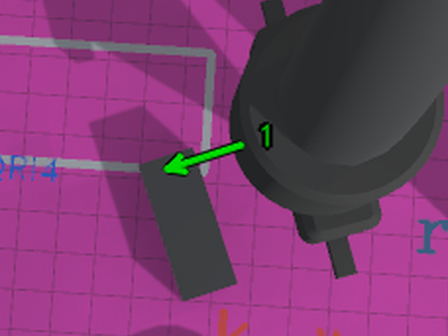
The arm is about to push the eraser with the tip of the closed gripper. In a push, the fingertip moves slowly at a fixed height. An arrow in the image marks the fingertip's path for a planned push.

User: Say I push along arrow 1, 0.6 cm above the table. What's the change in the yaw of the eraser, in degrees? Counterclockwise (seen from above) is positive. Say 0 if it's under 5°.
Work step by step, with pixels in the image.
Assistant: The push goes from (240, 145) to (167, 168).
In the image, it goes mostly left.
The center of mass is at (187, 224).
The push's line passes above the center of mass.
Pushing left, above the center of mass, turns it counterclockwise.
Answer: 26
